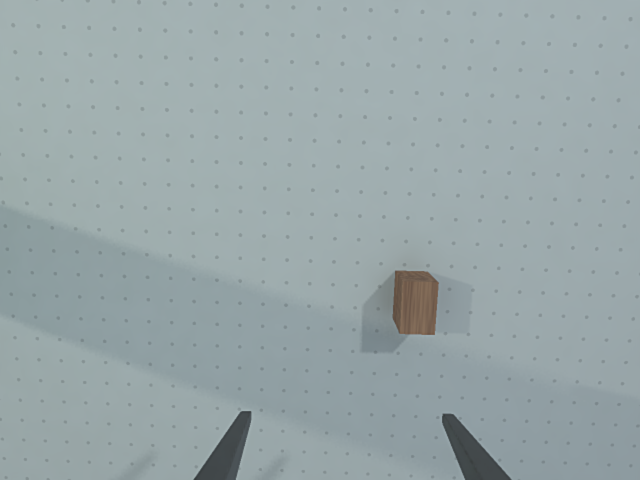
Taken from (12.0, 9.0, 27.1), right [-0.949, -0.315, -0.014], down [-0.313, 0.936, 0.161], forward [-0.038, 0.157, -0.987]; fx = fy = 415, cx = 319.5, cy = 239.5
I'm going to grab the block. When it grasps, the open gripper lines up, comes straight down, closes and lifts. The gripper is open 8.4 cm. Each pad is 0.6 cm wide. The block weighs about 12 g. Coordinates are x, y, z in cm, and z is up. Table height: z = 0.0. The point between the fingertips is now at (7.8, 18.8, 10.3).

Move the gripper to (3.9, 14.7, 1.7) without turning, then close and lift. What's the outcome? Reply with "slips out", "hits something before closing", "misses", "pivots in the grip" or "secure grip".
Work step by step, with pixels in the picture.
Open fingertips: (352, 299) and (485, 300)
Their height above the table: 1.7 cm
Way in: clear.
The fingers overlap it by 1.1 cm from their tips.
Width at the pads: 2.1 cm
Once gripped, the pads press on it head-on.
Weight: about 12 g
Center of mass: (414, 301), 0.2 cm horizontally from the middle of where it's gripped
The pads can hold that.
Answer: secure grip

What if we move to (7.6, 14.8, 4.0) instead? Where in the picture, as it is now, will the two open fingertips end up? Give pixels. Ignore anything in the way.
(294, 291) and (440, 292)

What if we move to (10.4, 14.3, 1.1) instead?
(258, 258) and (389, 259)

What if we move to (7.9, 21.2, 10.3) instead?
(233, 461) and (420, 463)

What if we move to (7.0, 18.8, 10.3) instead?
(268, 420) and (459, 423)
